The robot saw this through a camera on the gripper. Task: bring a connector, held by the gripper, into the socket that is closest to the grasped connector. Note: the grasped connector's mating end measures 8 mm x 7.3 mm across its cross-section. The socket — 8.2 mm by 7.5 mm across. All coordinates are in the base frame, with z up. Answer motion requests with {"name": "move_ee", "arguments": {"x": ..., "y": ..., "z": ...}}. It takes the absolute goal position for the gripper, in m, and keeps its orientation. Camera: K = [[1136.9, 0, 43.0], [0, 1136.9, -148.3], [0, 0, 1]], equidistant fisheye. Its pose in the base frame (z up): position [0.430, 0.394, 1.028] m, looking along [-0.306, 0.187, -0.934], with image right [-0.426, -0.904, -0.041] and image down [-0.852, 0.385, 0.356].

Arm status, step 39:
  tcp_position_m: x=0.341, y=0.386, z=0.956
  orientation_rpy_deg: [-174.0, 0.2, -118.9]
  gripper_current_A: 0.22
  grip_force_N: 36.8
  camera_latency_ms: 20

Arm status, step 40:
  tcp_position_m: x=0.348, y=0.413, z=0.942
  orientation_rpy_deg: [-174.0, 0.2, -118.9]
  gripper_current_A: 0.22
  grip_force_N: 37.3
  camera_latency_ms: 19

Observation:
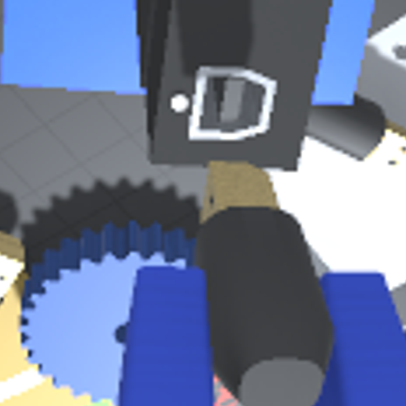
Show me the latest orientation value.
[-174.0, 0.2, -118.9]
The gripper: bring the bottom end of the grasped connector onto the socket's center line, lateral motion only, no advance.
{"name": "move_ee", "arguments": {"x": 0.354, "y": 0.410, "z": 0.942}}
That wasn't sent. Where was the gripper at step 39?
x=0.341, y=0.386, z=0.956
